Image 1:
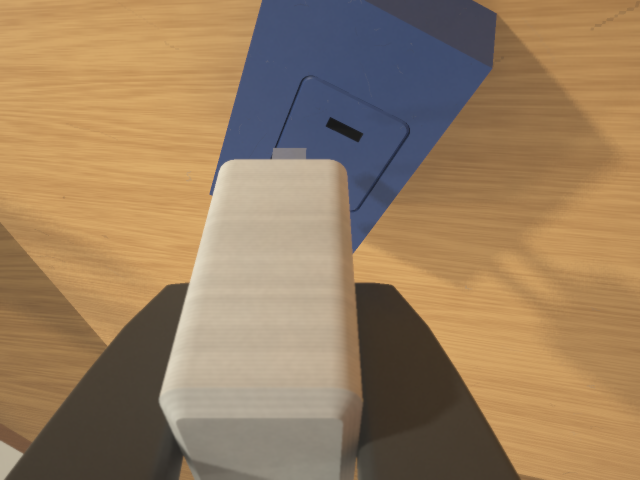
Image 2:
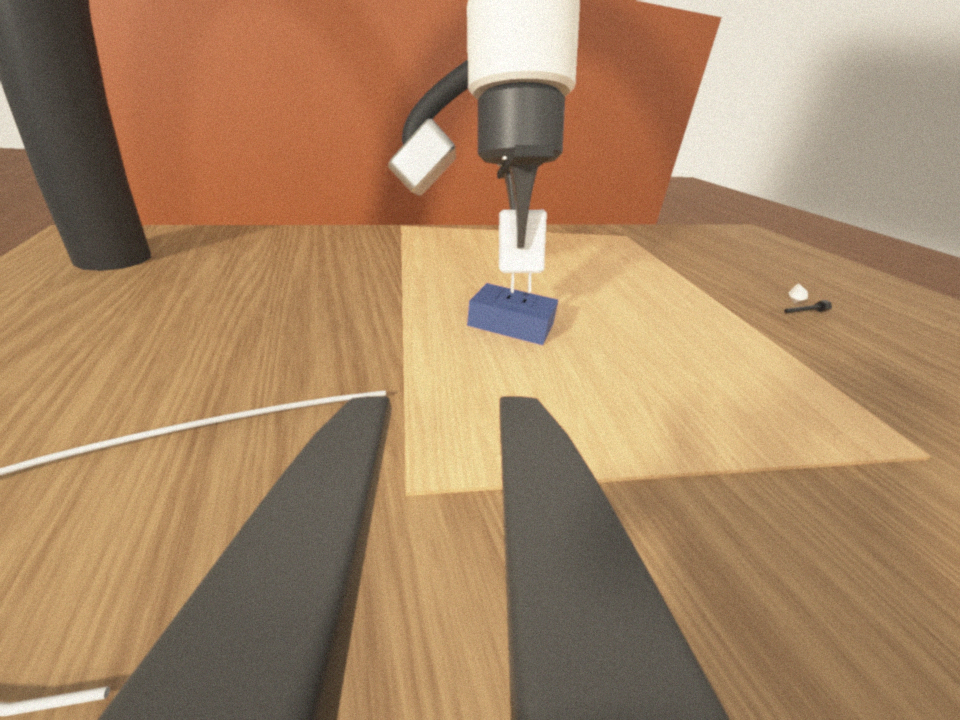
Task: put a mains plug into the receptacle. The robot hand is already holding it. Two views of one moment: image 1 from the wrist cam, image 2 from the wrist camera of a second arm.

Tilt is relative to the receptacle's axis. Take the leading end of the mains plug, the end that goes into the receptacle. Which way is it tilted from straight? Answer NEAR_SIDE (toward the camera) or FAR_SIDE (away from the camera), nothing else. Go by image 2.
NEAR_SIDE
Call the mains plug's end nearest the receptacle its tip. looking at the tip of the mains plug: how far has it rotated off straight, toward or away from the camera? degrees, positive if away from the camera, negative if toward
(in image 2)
-14.3°
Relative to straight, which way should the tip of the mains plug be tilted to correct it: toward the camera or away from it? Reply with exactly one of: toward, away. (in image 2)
away
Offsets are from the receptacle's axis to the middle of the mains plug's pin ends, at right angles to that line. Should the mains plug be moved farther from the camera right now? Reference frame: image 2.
Yes
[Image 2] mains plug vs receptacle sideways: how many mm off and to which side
2.1 mm, right
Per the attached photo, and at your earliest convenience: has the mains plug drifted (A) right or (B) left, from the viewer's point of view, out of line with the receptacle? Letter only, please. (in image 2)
A
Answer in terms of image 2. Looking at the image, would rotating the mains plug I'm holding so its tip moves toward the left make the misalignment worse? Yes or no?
No
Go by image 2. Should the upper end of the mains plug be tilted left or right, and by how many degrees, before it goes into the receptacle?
Right, 7.6 degrees
